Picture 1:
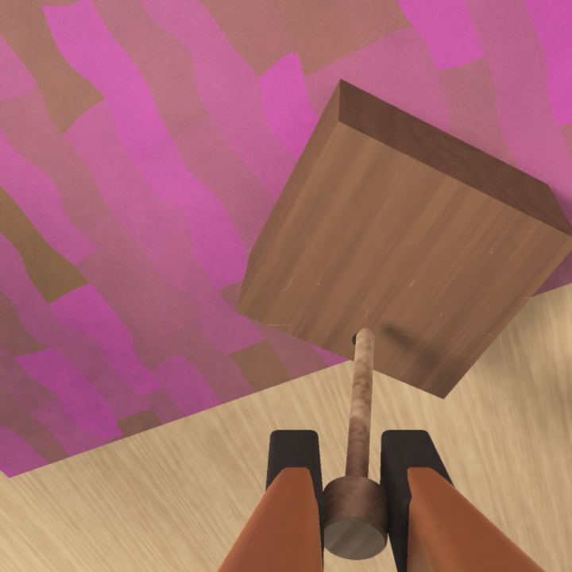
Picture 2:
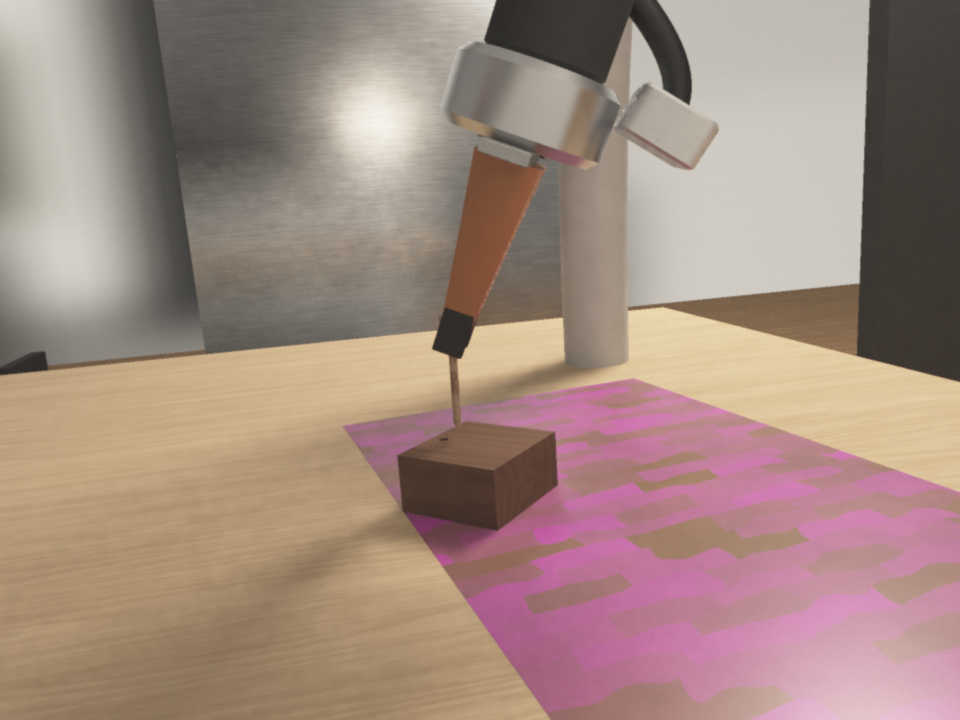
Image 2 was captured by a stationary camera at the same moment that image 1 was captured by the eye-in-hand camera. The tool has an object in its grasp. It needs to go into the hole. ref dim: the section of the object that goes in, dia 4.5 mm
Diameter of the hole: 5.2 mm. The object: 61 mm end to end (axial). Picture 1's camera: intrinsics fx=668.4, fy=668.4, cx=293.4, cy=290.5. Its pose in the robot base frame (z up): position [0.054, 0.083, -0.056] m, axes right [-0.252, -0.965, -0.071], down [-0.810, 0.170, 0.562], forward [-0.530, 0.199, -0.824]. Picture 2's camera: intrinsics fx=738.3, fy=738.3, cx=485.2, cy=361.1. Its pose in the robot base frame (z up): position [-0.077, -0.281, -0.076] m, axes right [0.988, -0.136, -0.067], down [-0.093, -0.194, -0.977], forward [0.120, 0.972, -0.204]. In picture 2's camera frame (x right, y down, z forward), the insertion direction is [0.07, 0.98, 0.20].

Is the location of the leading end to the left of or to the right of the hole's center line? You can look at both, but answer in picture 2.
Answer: Right

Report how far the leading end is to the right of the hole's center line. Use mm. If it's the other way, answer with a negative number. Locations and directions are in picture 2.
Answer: 8.2

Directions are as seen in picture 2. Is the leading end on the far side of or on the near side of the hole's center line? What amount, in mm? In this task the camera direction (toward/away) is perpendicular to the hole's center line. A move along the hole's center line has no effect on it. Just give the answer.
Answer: Near side, 2.0 mm

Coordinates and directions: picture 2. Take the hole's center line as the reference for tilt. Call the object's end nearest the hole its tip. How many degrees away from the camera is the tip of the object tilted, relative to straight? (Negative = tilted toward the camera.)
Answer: -3°
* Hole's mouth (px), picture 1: (361, 339)
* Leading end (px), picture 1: (365, 330)
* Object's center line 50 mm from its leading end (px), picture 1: (355, 490)
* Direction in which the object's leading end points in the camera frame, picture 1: [0.13, -0.56, 0.82]
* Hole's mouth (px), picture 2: (443, 439)
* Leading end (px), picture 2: (457, 427)
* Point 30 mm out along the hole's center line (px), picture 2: (439, 385)
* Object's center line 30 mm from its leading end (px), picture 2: (453, 372)
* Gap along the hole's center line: 6.8 mm
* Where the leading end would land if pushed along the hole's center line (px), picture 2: (458, 439)
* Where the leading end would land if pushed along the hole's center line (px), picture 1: (365, 314)

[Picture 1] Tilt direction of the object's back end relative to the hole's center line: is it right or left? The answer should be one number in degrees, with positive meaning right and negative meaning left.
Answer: -3

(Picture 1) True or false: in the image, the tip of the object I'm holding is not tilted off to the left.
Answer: True
